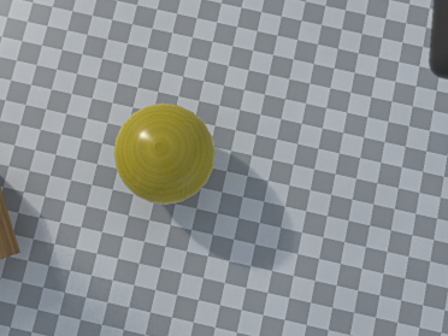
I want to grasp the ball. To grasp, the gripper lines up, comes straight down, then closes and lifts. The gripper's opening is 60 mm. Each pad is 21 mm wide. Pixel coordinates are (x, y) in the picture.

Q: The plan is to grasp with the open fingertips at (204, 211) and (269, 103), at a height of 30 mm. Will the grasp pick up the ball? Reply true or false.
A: false
